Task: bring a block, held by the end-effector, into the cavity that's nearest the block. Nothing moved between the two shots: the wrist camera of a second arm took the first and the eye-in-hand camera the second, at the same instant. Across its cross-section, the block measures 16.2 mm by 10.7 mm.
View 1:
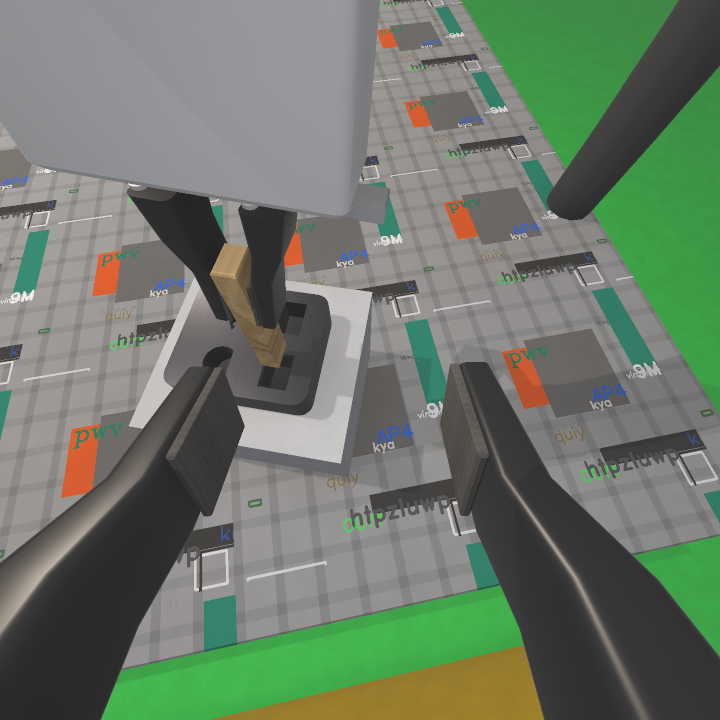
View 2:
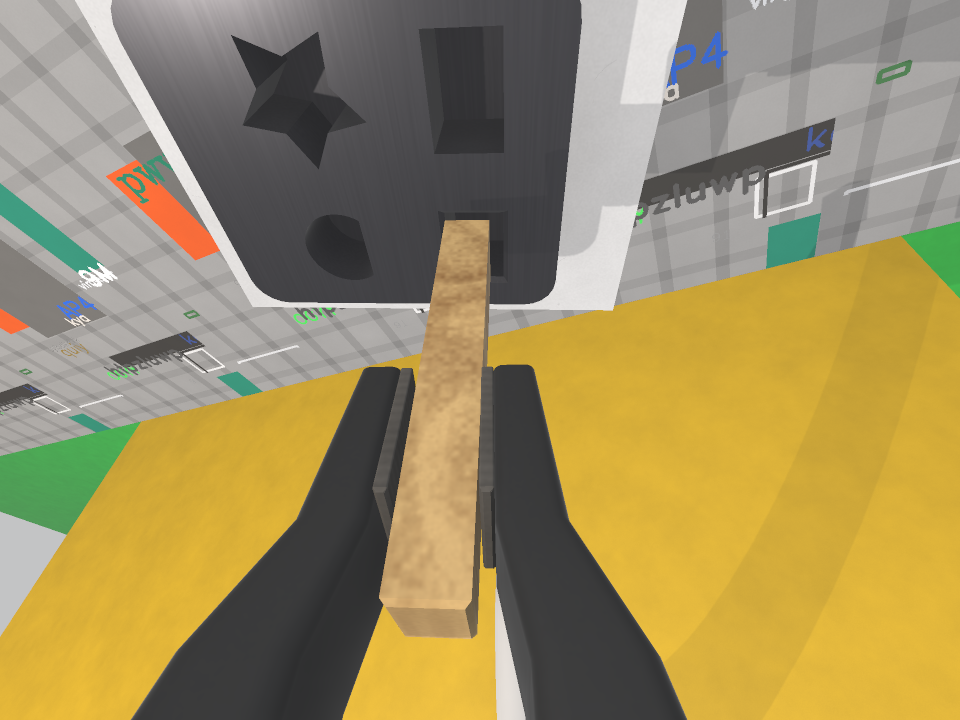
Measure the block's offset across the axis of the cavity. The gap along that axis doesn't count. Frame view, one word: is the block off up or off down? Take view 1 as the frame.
up
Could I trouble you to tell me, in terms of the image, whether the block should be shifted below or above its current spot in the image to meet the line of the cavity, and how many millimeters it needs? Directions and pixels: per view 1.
Below, 6.7 mm
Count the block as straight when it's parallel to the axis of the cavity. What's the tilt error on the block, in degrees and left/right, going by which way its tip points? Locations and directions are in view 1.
2° left
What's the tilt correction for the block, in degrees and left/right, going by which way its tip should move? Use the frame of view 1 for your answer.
2° right
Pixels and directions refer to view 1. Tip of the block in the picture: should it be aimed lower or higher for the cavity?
higher
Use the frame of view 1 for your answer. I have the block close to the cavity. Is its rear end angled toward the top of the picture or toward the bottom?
Top
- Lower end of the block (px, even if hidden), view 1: x=274, y=355
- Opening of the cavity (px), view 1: x=276, y=370
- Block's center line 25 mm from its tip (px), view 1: x=265, y=335
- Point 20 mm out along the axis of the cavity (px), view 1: x=267, y=357
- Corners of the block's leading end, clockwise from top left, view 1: x=270, y=343, x=285, y=346, x=278, y=367, x=263, y=364
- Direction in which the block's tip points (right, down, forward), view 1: [-0.02, 0.43, 0.90]
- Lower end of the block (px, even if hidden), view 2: x=469, y=247
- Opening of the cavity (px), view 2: x=475, y=249
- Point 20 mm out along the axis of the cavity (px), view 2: x=469, y=297
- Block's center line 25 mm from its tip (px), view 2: x=462, y=312
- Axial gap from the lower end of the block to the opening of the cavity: 8.7 mm
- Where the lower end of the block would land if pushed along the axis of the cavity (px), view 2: x=471, y=228
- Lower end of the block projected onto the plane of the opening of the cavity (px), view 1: x=278, y=360
